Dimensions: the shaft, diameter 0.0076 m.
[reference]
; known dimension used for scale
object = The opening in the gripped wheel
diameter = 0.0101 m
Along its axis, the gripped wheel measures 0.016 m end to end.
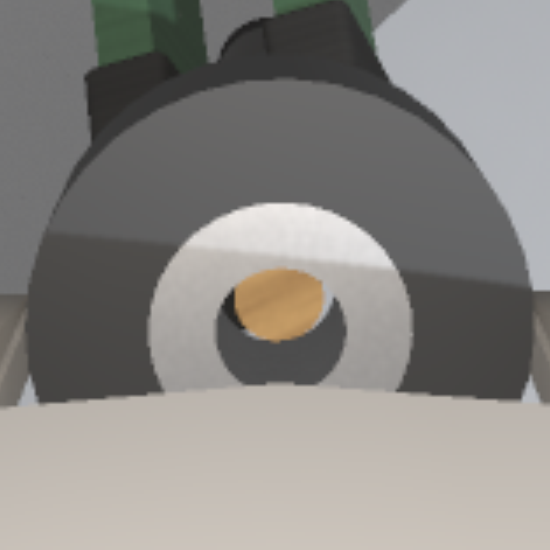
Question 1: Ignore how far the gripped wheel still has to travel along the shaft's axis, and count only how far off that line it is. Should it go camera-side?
No.
